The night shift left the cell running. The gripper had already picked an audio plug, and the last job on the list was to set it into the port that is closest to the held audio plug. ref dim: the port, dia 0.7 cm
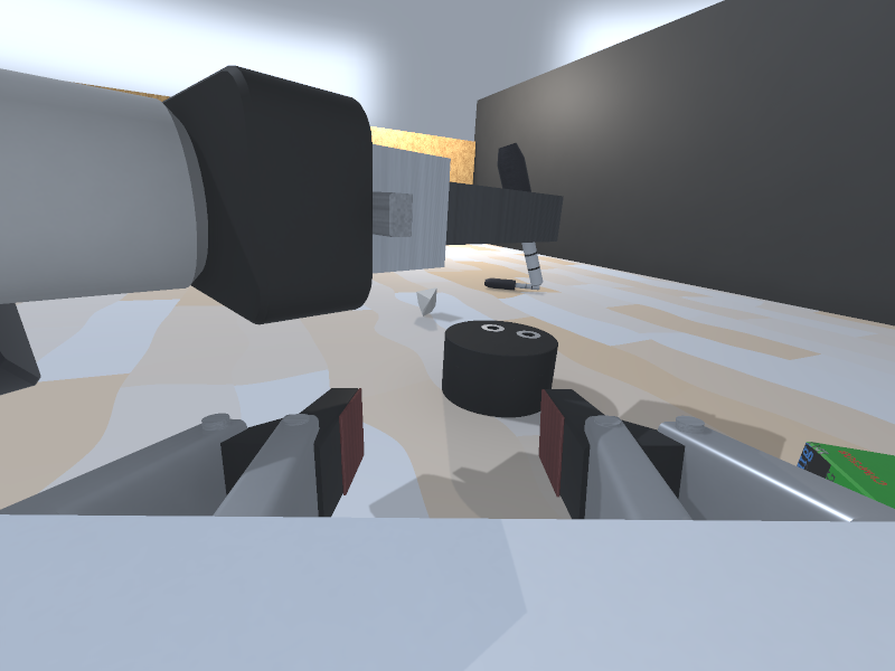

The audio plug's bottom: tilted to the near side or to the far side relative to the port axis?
far side
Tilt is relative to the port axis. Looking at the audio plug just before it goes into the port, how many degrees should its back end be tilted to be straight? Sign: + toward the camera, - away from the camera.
-10°
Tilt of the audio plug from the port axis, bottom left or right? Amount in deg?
18° right
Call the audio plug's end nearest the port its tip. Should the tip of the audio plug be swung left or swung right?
It should be swung left.
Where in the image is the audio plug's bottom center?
(537, 284)
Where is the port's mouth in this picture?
(528, 334)
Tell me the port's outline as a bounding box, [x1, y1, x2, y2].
[522, 332, 535, 336]
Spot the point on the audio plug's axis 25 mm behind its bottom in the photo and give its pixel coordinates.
(527, 238)
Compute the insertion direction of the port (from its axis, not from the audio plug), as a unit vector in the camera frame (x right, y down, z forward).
[-0.06, 0.95, 0.31]
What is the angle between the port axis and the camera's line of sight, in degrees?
73
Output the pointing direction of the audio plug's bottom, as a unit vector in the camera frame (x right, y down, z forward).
[0.29, 0.88, 0.38]
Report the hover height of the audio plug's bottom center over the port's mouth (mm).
27
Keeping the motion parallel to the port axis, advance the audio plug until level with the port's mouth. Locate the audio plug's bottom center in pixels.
(530, 333)
